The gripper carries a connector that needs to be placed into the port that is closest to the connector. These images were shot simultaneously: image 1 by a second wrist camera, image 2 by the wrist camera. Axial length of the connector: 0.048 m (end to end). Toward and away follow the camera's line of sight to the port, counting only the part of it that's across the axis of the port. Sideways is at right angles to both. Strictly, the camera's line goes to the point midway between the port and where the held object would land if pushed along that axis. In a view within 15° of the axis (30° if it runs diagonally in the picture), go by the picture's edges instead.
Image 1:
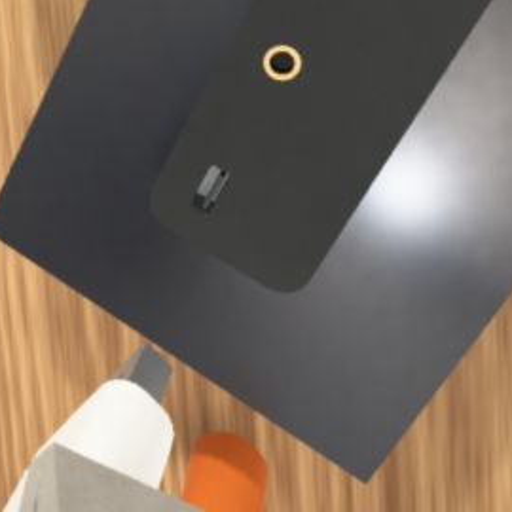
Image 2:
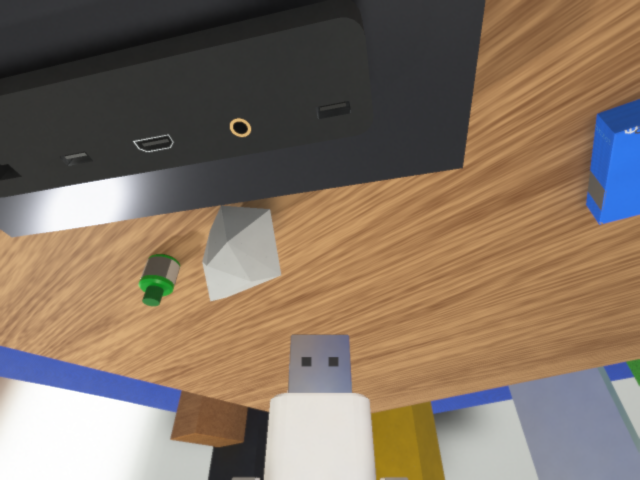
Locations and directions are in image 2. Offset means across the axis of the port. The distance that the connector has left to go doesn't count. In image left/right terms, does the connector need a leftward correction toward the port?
No

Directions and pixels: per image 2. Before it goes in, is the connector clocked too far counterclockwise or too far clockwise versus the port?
clockwise

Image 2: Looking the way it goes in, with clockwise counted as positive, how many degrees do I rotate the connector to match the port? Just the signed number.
-11.8
